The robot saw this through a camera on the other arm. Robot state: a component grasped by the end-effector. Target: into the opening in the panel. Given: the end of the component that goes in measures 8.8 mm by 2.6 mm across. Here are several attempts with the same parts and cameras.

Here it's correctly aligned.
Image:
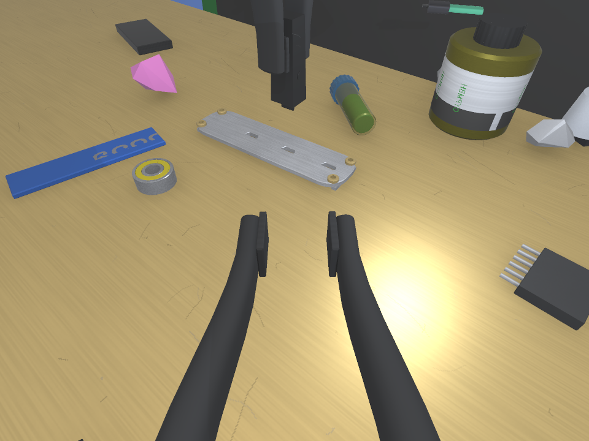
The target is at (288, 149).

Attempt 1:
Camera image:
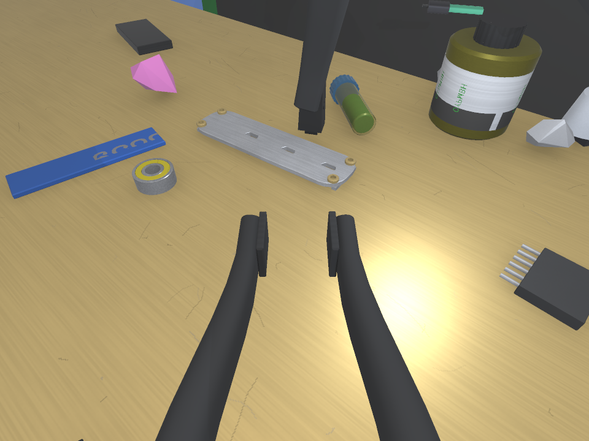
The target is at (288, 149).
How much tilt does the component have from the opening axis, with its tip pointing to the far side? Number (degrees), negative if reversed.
0

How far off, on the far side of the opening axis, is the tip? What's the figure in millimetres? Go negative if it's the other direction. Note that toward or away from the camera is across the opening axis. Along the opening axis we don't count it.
19.5

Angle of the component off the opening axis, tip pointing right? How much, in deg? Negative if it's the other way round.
0

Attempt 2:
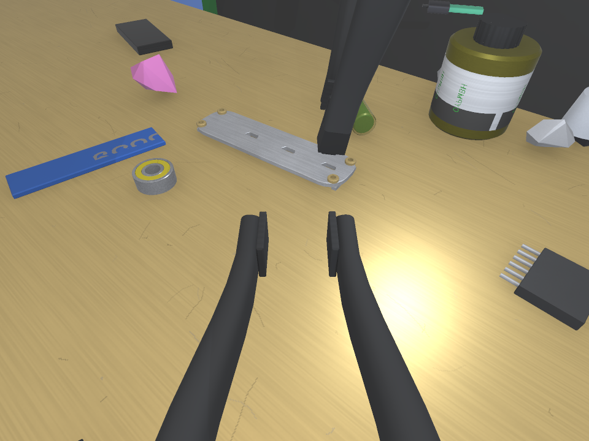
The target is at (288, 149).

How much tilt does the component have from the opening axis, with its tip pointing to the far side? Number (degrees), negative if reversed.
6

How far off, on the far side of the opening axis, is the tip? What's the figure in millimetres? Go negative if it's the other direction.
-15.0

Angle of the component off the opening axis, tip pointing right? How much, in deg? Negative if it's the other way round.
-9

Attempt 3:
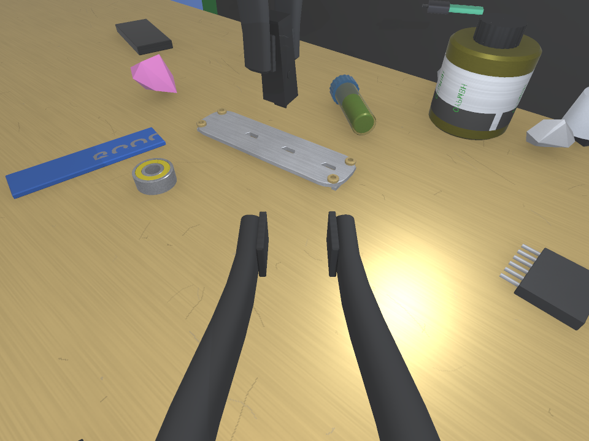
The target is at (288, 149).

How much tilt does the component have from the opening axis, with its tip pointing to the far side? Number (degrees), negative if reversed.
5

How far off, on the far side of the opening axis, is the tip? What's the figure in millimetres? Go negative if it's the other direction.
3.4

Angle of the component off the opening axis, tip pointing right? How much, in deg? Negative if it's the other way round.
3

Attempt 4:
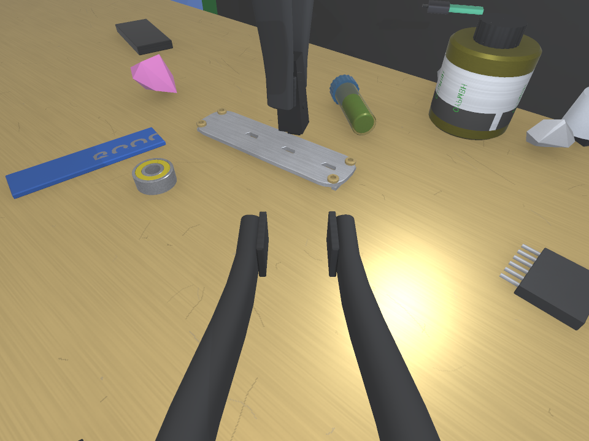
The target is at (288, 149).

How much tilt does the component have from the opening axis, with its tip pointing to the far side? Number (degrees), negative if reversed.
4

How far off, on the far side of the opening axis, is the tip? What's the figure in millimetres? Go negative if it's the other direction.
4.9

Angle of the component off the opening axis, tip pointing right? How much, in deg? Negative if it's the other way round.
4
